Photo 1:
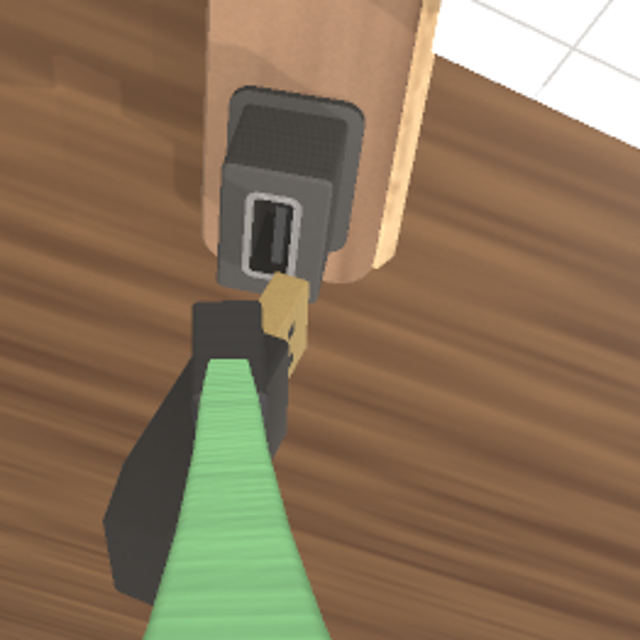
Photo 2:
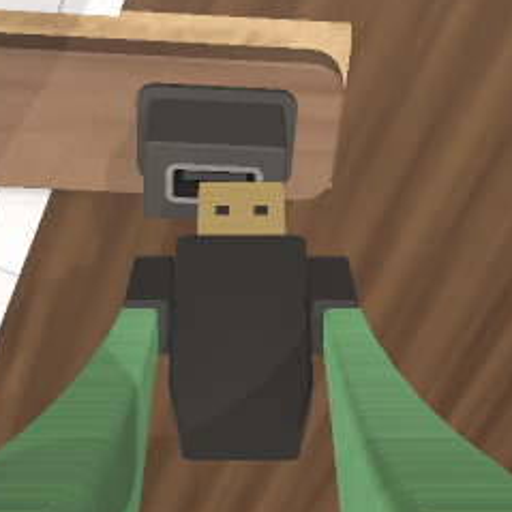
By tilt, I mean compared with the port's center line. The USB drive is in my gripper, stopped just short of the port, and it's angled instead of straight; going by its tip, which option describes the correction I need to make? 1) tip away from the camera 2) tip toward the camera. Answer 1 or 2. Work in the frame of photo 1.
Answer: 1
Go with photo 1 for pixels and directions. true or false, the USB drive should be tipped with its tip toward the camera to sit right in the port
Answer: false
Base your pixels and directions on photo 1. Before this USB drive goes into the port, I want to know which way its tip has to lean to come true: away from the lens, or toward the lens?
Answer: Away from the lens
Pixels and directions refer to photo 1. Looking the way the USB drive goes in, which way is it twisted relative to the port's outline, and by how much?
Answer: Counterclockwise, 3°
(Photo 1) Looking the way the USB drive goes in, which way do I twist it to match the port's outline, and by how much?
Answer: Clockwise, 3°
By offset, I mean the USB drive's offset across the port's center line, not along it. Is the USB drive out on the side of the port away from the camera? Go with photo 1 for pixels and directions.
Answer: Yes
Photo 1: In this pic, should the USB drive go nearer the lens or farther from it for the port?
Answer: Nearer
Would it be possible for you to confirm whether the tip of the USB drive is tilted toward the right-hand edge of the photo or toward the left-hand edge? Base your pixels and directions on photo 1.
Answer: It is tilted toward the right-hand edge.
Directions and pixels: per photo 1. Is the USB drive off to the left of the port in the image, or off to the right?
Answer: It's off to the right.
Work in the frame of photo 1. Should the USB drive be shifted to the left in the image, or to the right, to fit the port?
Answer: It should be shifted to the left.
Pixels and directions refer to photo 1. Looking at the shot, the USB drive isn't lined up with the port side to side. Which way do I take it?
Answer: Left
